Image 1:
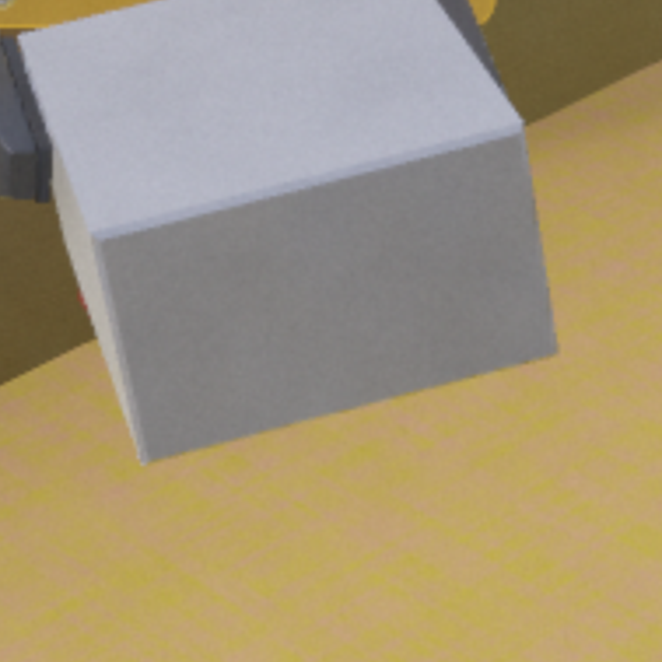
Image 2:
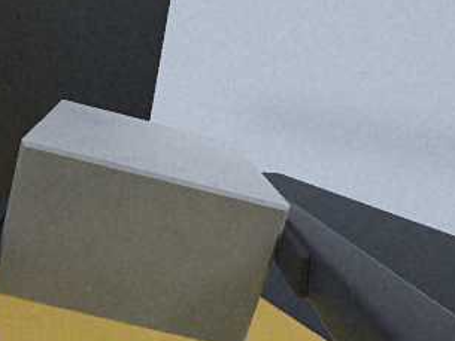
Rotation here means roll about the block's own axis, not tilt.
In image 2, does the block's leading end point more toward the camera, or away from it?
away

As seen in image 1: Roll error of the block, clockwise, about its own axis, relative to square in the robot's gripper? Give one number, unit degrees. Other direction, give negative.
-14.9

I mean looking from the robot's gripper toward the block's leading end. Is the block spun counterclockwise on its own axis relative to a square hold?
no

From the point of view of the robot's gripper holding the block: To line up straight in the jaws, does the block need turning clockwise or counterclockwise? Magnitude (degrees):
counterclockwise, 14.9°
